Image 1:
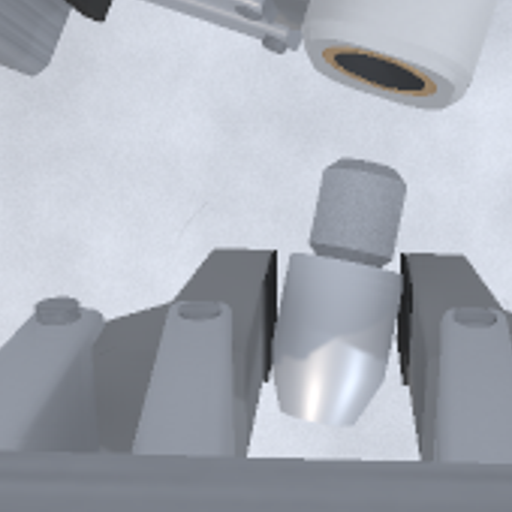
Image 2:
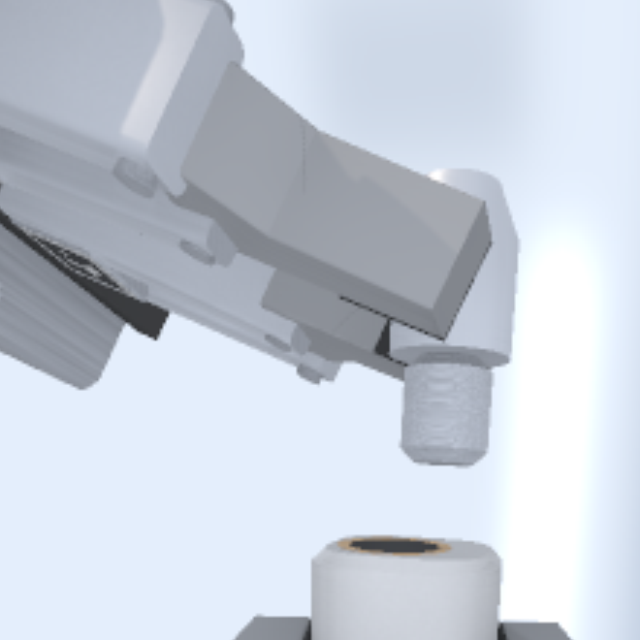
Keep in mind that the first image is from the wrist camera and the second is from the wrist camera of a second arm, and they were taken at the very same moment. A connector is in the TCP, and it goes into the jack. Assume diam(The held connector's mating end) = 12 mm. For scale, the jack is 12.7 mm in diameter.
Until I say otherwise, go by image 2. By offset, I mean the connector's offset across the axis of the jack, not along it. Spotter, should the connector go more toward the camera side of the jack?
Yes

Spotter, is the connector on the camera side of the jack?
No

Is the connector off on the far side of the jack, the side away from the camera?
Yes

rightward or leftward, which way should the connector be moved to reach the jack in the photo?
leftward

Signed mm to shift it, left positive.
6 mm

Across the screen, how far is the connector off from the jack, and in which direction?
6 mm to the right

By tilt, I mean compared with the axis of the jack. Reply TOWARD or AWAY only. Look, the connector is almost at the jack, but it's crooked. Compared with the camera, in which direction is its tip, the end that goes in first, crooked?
TOWARD

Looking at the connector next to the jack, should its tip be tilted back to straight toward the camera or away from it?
Its tip should be tilted back away from the camera.

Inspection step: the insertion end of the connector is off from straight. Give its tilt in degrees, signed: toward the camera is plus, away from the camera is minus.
6°
